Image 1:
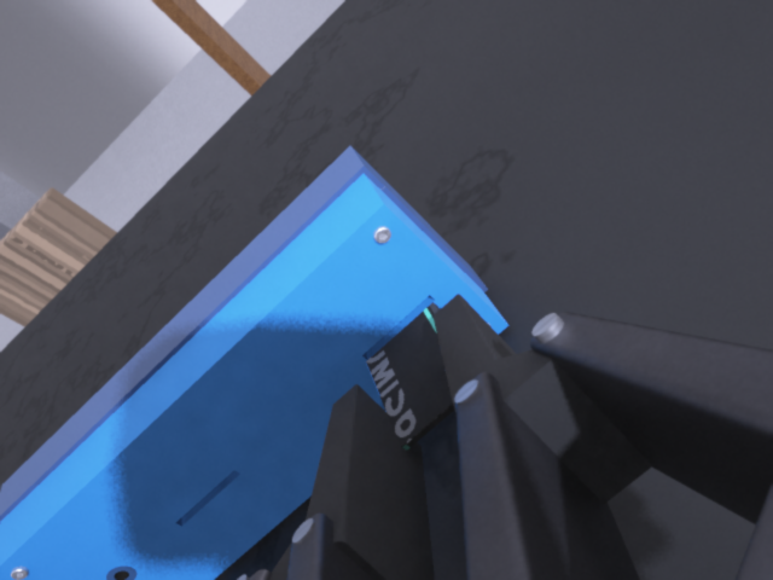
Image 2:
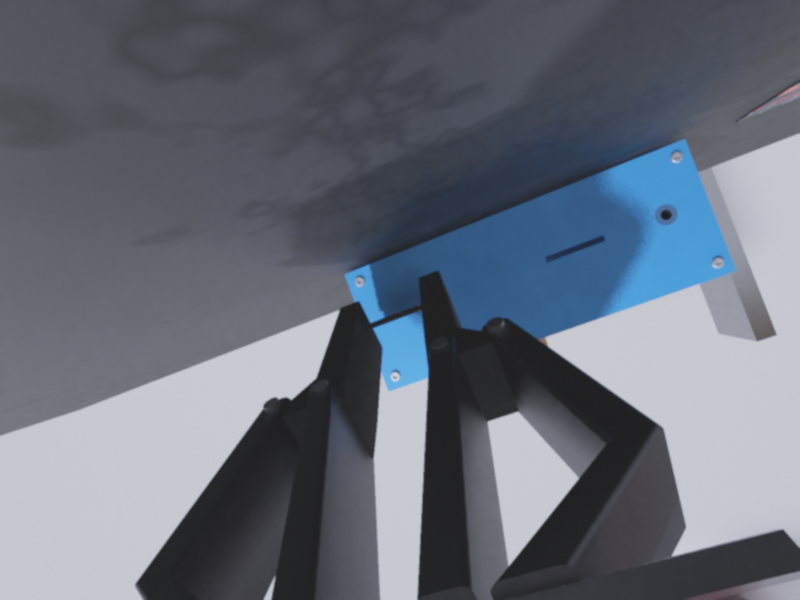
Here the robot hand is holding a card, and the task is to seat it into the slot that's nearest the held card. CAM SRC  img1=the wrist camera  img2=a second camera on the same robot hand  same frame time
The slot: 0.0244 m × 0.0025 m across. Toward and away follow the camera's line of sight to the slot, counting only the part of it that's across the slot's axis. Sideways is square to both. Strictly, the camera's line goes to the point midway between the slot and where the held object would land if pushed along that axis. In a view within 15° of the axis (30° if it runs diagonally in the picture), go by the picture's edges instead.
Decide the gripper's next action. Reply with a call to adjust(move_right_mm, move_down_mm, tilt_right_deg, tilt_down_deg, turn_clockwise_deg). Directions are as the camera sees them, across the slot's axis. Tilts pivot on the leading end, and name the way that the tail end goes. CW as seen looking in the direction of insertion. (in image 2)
adjust(0.0, 0.2, 0, 0, 0)
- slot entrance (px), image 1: x=398, y=328
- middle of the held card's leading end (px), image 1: x=401, y=334
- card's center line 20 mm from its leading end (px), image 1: x=426, y=382
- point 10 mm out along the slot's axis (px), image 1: x=410, y=350
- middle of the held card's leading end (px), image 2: x=407, y=311
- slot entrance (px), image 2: x=408, y=311
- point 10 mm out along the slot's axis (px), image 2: x=404, y=313
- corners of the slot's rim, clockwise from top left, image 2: x=381, y=318, x=433, y=298, x=435, y=304, x=383, y=323
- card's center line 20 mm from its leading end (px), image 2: x=400, y=314
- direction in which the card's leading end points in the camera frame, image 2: [0.16, -0.04, 0.99]
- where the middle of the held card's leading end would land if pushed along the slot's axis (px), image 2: x=408, y=311
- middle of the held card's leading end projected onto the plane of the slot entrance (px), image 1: x=398, y=328
